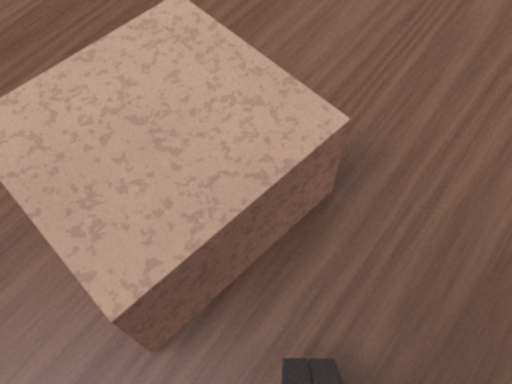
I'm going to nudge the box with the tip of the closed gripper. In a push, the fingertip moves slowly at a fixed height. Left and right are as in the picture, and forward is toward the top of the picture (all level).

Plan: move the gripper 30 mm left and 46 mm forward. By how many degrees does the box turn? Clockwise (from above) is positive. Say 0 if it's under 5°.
0

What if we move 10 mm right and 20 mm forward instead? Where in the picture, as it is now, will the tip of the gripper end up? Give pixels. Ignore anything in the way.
(343, 297)

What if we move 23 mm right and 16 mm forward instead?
(393, 315)

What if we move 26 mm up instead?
(319, 364)

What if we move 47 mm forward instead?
(298, 207)
